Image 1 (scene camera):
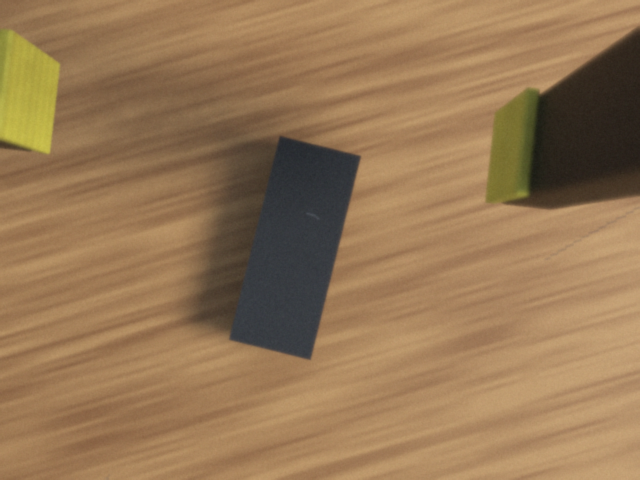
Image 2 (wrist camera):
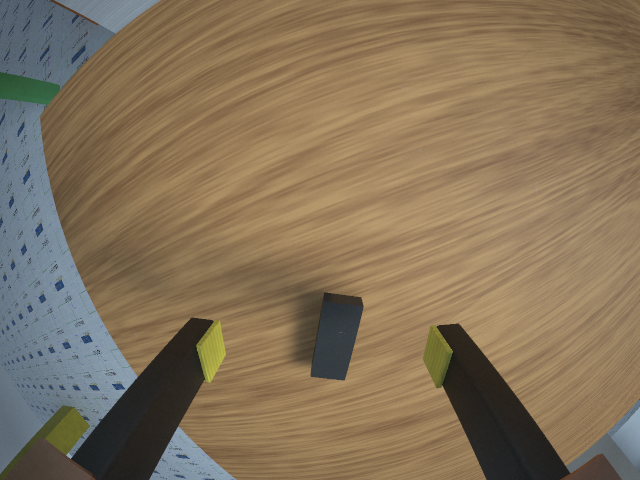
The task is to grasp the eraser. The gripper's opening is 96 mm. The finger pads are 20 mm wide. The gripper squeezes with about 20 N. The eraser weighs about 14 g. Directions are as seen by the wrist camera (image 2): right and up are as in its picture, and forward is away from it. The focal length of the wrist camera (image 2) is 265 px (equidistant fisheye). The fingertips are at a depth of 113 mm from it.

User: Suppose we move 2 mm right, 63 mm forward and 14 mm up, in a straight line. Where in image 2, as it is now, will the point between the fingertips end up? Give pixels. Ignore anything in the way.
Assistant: (326, 288)

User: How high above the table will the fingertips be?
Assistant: -18 mm

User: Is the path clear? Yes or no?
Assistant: No

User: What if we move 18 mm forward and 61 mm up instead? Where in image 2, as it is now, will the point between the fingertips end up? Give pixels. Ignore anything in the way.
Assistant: (324, 212)

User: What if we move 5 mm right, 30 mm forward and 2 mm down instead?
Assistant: (333, 327)

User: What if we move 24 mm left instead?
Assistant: (271, 344)

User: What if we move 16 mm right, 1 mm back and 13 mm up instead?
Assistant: (360, 317)

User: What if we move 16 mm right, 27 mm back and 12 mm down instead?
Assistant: (369, 398)
